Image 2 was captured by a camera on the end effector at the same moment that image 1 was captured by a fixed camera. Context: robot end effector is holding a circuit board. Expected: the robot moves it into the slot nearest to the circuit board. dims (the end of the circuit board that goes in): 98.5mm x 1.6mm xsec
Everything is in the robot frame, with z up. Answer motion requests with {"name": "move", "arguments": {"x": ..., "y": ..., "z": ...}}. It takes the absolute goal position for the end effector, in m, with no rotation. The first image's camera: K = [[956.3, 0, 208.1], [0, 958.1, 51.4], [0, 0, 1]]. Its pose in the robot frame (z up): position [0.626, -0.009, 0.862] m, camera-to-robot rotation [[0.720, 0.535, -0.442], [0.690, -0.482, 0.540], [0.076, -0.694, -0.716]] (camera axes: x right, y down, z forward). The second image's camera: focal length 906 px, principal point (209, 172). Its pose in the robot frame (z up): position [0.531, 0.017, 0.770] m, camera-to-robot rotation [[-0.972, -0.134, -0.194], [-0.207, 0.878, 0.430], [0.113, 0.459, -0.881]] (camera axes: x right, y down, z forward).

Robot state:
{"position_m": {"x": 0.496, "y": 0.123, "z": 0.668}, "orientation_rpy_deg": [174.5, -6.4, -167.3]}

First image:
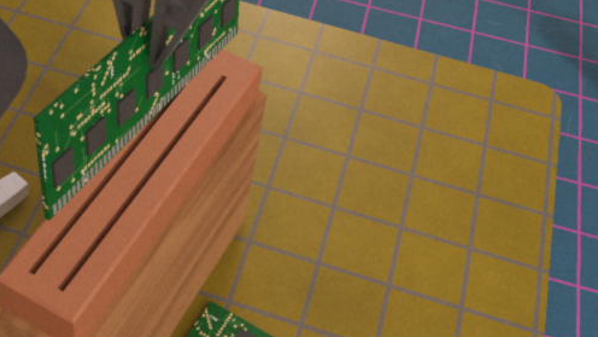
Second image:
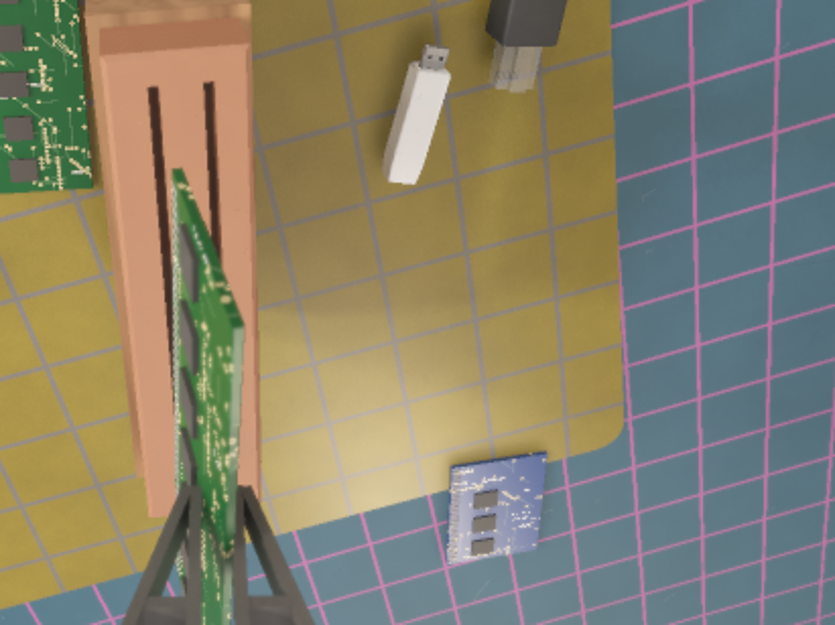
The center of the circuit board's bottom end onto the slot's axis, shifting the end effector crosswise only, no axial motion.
{"name": "move", "arguments": {"x": 0.495, "y": 0.125, "z": 0.668}}
